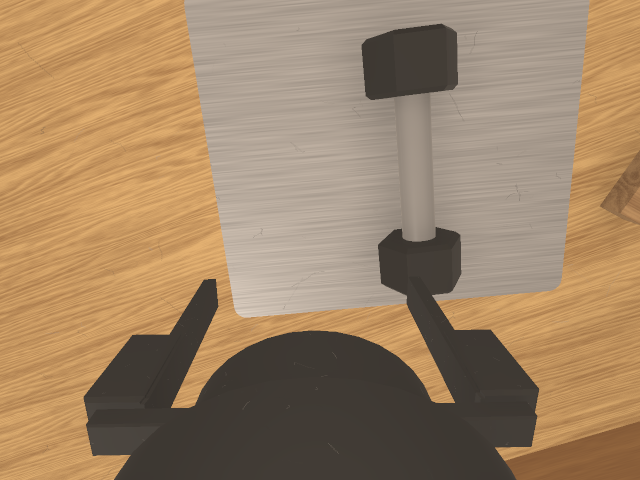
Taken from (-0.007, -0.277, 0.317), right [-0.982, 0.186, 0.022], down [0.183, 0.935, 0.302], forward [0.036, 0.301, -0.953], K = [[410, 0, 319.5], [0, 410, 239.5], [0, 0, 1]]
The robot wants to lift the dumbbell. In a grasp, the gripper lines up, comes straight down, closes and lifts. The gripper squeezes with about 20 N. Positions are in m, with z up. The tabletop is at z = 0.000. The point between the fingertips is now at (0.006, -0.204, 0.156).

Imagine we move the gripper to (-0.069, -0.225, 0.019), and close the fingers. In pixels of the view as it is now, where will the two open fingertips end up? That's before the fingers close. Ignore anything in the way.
(352, 167) and (463, 166)

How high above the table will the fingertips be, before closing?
0.019 m

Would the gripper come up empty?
No
